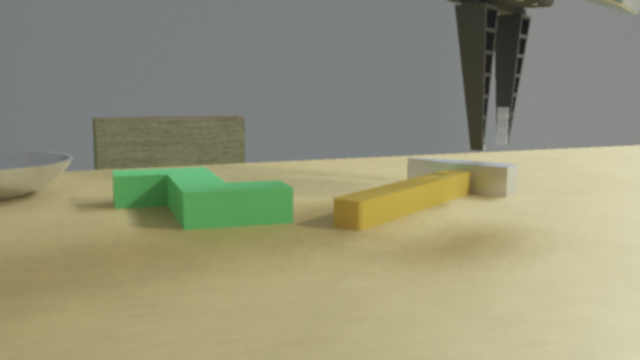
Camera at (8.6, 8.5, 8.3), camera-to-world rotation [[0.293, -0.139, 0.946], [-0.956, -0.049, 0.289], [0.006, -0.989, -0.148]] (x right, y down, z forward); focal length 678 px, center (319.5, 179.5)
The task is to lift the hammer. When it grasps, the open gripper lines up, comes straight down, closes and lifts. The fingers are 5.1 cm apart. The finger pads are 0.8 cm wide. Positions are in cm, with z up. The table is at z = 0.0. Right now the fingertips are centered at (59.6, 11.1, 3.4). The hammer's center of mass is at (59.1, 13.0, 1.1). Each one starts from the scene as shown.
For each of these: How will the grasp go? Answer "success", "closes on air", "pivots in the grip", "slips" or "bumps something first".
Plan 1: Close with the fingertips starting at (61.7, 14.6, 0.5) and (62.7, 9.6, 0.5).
bumps something first
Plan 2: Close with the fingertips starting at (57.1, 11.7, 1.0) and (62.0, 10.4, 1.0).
success
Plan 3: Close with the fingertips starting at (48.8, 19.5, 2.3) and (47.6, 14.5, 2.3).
closes on air
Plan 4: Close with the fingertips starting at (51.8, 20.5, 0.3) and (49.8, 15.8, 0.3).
bumps something first
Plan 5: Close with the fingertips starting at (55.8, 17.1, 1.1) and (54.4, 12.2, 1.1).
success
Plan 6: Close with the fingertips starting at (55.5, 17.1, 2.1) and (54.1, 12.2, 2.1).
closes on air
